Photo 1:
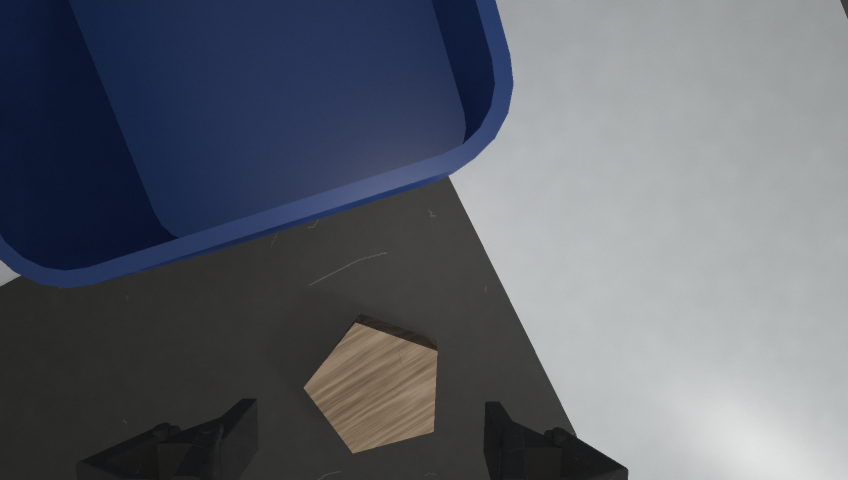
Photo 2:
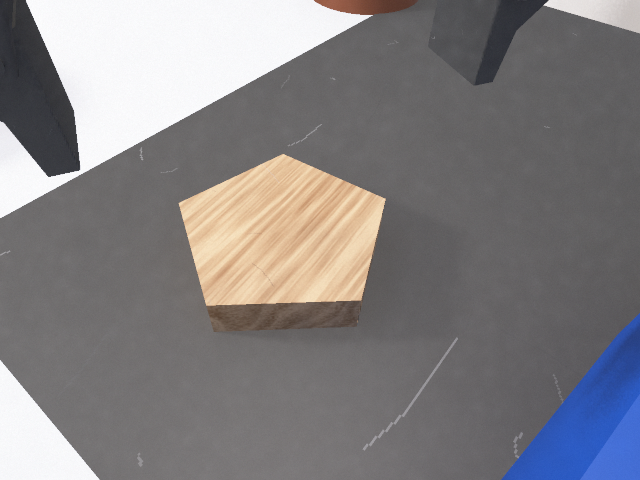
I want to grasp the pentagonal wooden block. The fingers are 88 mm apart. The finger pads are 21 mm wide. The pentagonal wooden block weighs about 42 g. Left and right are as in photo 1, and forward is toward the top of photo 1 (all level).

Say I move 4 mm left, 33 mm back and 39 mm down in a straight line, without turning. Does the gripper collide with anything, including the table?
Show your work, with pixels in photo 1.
Path of the gripper's tip: (371, 425) to (374, 438)
Height above the table: 84 mm to 45 mm
Nothing is in the way.
Answer: No.
